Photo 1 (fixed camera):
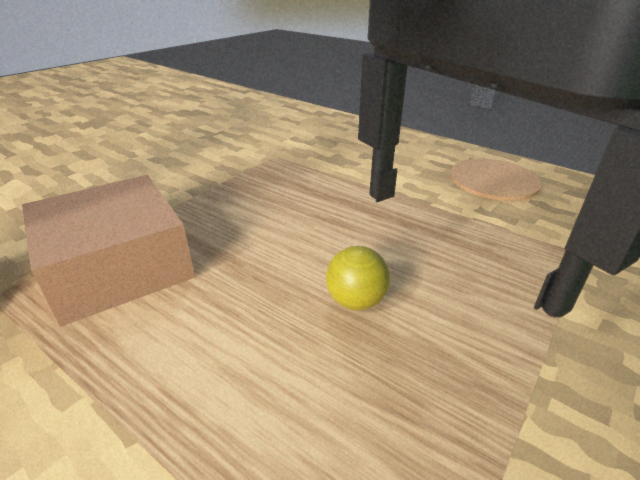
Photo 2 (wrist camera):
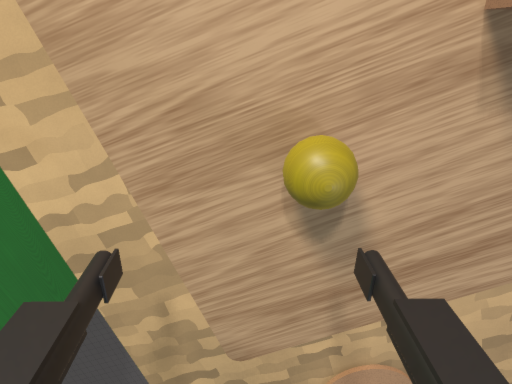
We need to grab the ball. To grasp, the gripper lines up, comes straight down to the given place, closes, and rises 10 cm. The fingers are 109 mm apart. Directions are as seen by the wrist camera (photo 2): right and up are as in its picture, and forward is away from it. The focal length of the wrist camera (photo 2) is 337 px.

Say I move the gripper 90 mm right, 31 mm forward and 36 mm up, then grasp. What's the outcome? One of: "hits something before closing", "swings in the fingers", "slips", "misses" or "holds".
hits something before closing
